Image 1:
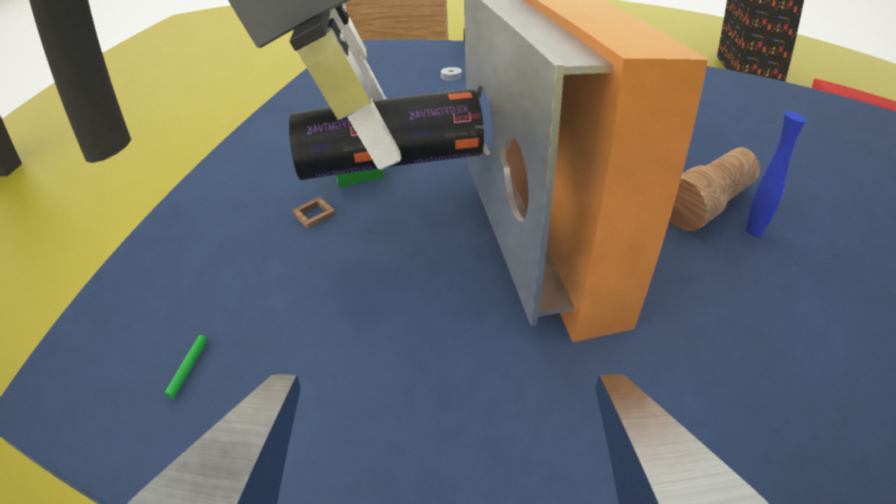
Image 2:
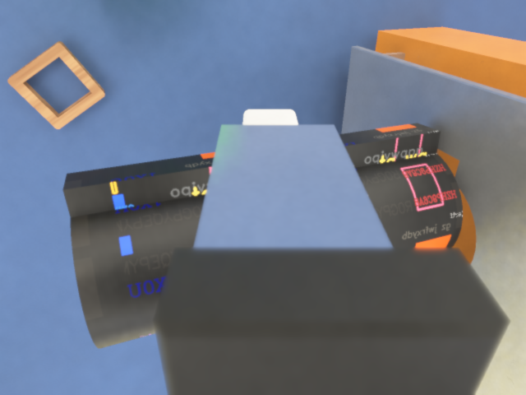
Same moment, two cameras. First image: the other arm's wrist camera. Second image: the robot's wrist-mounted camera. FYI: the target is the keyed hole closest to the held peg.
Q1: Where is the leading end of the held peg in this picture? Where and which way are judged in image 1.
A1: (476, 122)

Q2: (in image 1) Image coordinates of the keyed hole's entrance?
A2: (483, 120)

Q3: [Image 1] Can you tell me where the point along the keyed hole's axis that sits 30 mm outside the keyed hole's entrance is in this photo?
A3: (432, 125)

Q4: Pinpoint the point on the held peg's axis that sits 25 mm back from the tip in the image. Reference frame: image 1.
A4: (434, 127)

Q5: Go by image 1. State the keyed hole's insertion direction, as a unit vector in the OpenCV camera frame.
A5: [0.98, -0.14, 0.11]

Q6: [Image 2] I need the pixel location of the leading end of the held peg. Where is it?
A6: (416, 201)

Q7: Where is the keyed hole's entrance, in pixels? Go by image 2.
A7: (426, 223)

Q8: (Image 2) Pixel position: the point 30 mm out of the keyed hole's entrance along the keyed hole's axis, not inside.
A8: (352, 241)

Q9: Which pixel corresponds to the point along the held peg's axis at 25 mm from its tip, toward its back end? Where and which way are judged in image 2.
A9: (354, 214)

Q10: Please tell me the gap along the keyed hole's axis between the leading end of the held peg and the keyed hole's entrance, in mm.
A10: 2.7

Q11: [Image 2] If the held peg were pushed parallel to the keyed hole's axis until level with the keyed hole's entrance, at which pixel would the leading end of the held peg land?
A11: (422, 199)

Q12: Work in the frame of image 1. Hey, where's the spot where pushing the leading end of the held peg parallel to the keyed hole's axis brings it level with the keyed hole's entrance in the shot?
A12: (480, 122)

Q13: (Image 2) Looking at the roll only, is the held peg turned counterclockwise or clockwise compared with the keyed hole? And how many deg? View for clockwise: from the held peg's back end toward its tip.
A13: 5.0° counterclockwise

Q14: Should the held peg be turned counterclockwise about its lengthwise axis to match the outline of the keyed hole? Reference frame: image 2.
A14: no

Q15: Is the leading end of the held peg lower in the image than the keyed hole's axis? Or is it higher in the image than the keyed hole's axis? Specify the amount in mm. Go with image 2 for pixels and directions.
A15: 8.4 mm higher

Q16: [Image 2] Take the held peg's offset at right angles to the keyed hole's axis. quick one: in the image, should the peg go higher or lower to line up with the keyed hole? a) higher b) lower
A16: b

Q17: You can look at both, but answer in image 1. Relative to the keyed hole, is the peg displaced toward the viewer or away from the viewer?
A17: Away from the viewer

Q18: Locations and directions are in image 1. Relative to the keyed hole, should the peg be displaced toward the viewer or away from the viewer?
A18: Toward the viewer
